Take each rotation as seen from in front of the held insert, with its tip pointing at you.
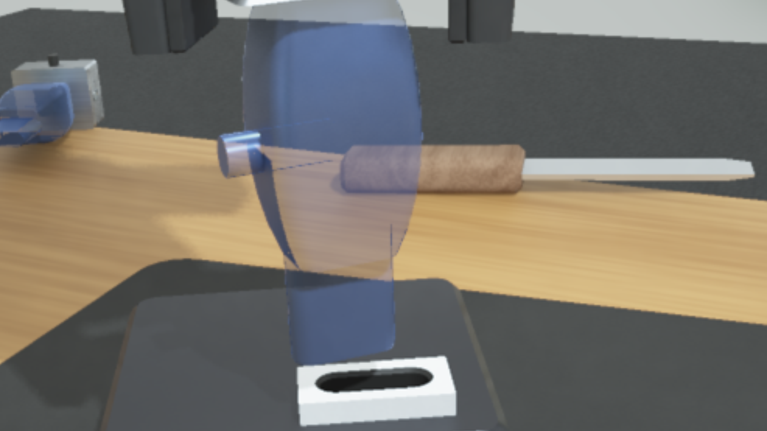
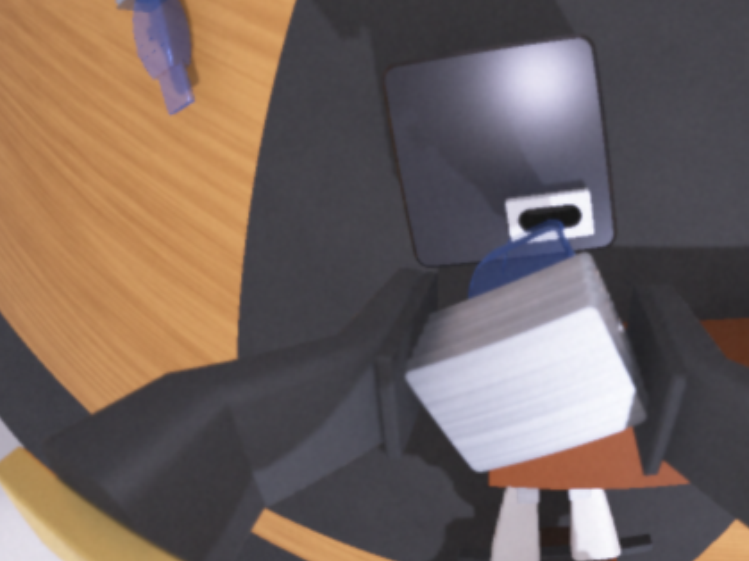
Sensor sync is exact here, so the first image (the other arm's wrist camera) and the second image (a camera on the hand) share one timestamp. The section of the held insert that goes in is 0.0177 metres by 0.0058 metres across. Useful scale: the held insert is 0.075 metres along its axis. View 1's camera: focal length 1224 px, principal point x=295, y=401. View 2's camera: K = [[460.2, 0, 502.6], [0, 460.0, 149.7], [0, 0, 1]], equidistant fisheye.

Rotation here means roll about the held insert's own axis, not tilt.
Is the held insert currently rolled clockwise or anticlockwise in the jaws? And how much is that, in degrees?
28.7° clockwise
